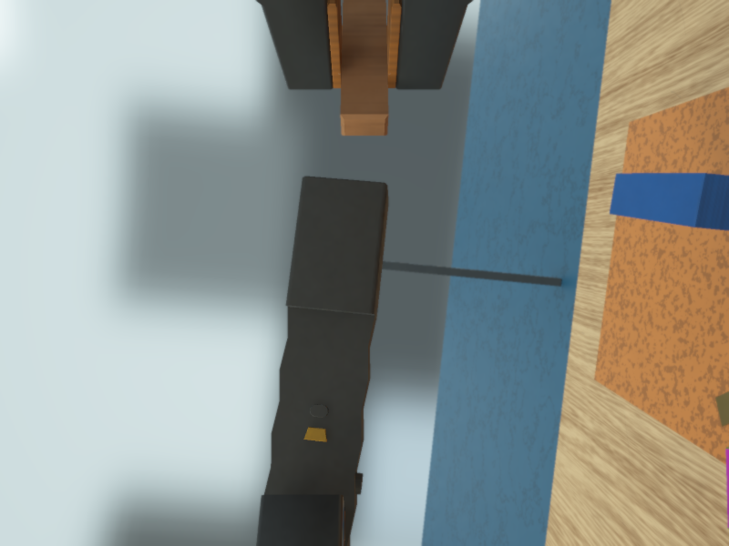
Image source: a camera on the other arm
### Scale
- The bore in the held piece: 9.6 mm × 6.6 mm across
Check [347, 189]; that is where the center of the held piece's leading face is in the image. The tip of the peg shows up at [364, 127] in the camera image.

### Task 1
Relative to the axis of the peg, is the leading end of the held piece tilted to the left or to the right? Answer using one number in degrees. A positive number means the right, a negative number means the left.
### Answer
+6
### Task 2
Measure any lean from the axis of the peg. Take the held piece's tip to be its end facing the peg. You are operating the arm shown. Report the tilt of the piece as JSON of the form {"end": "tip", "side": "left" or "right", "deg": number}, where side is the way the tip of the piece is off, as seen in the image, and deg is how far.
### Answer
{"end": "tip", "side": "right", "deg": 6}
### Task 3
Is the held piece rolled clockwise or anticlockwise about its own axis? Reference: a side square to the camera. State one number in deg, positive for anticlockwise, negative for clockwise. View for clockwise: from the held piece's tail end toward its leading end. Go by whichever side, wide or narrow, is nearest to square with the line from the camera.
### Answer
+7
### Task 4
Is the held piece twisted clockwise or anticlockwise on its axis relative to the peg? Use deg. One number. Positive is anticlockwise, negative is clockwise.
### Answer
+3
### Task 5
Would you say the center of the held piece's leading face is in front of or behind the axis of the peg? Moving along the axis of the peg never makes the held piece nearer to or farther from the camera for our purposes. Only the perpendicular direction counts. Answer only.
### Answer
behind
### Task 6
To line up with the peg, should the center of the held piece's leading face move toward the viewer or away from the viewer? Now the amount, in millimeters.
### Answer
2.7 mm toward
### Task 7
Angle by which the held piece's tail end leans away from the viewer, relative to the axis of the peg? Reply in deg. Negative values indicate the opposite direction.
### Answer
+16
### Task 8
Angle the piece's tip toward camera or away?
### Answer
away
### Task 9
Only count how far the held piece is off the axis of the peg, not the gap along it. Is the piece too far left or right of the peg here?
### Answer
left
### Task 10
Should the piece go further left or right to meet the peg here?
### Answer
right
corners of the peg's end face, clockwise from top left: [344, 119], [384, 119], [384, 135], [344, 135]
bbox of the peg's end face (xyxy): [344, 119, 384, 135]
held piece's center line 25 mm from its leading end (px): [332, 316]
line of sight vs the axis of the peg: 51°
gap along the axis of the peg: 12.9 mm
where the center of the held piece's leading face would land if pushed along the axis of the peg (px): [348, 136]
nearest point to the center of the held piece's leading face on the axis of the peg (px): [364, 181]
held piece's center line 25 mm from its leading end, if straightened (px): [345, 309]
